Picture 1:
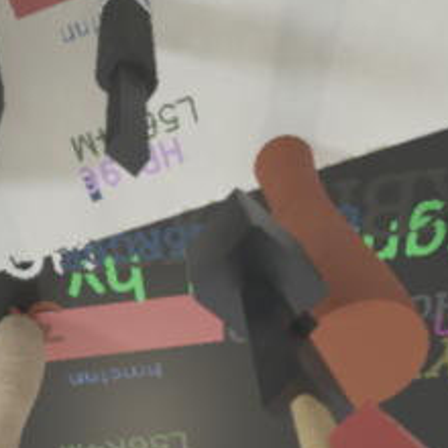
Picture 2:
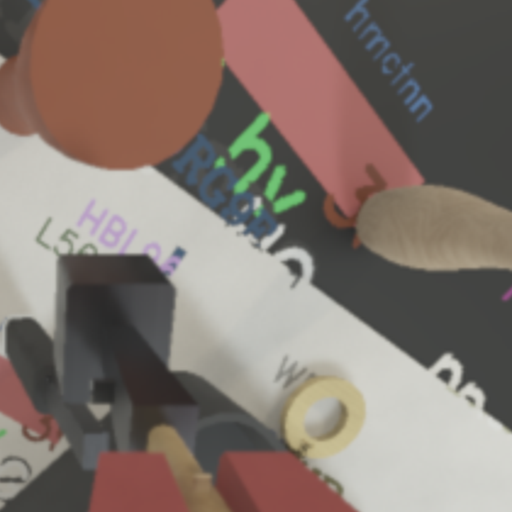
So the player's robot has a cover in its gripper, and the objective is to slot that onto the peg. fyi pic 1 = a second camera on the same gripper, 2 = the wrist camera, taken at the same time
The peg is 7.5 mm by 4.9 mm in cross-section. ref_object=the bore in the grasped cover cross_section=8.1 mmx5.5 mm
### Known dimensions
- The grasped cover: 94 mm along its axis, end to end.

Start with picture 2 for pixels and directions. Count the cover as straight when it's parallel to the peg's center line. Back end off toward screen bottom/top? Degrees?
Toward screen bottom, 4°

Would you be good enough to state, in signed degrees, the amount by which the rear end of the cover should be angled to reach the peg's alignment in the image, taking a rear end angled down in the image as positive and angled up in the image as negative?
-4°

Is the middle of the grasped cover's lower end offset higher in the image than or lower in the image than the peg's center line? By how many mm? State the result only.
Higher, 29.0 mm

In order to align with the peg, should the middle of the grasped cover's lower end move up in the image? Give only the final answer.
No

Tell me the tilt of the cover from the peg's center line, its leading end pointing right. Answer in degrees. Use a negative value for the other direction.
+7

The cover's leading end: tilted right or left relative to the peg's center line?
Right

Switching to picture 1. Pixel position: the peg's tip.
[127, 155]

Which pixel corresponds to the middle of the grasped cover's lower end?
[243, 249]

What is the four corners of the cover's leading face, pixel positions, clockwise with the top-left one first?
[236, 184], [305, 246], [249, 306], [180, 252]

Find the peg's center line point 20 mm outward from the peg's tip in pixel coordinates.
[128, 204]

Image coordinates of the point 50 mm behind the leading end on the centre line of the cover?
[294, 372]

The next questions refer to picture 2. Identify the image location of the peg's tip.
[95, 451]

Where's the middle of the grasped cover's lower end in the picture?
[101, 307]

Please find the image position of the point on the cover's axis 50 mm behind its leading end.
[147, 415]

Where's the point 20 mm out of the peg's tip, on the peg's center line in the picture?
[122, 491]

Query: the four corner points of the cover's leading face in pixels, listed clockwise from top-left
[56, 253], [152, 253], [143, 359], [53, 359]

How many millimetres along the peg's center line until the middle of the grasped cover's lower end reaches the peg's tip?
2.7 mm

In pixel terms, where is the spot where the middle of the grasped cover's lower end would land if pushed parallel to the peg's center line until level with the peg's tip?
[97, 305]

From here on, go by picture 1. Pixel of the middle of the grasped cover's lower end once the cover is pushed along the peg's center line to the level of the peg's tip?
[241, 242]

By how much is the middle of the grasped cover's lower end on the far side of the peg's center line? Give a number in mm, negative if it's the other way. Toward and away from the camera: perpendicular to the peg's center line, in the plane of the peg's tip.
+21.3

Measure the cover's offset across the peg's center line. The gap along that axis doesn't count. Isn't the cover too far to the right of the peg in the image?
Yes

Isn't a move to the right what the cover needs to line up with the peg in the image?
No
